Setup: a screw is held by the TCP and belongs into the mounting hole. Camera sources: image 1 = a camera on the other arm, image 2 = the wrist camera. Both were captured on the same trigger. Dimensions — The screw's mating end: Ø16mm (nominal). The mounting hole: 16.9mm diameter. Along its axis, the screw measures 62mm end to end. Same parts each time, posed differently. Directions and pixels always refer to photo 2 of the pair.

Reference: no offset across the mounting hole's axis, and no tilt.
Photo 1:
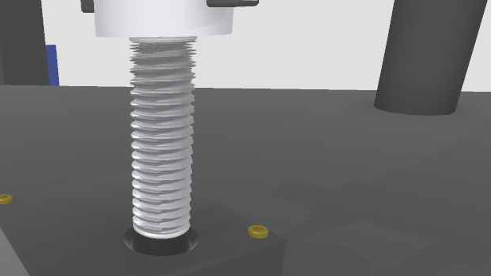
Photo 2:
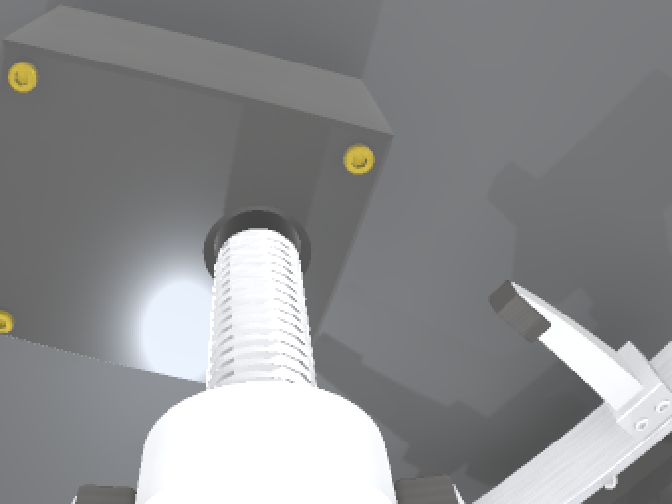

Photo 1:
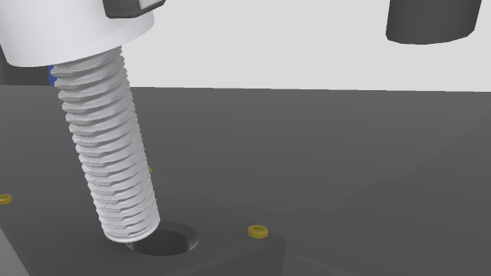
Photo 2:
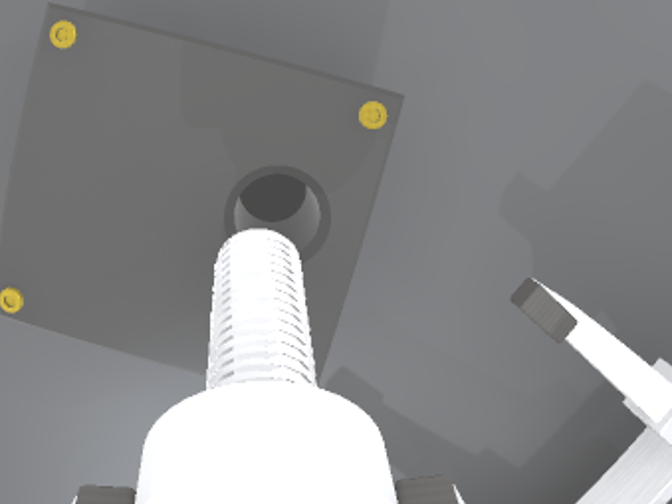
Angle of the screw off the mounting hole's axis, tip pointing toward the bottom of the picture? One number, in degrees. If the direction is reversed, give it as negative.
-16
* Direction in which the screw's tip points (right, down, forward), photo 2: [-0.05, -0.39, 0.92]
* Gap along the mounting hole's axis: 0.0051 m

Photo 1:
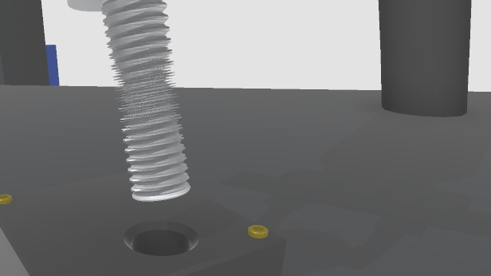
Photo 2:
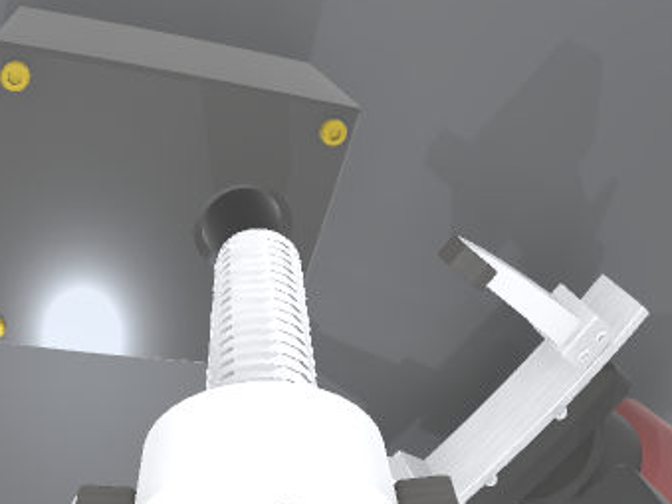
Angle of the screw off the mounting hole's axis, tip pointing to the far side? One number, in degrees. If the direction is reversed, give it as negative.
5
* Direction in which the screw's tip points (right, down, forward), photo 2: [-0.05, -0.39, 0.92]
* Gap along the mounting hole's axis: 0.0129 m

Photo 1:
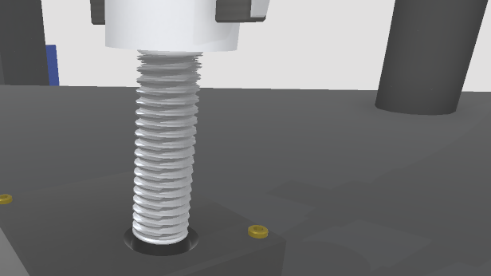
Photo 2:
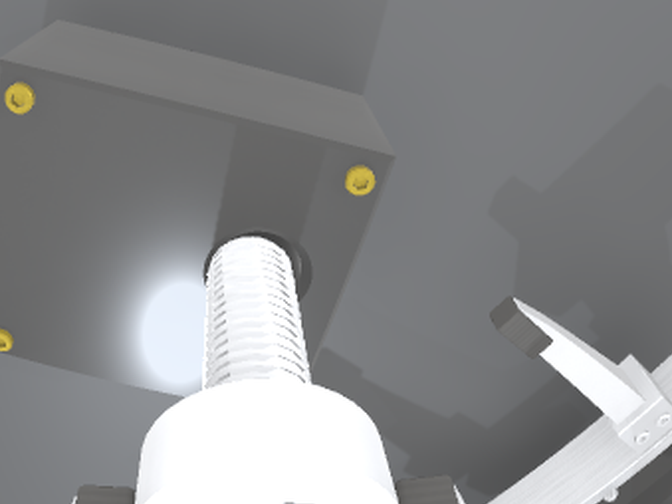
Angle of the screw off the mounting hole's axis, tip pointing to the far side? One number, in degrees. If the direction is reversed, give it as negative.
2
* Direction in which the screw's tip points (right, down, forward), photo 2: [-0.08, -0.36, 0.93]
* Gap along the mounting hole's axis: 0.0005 m
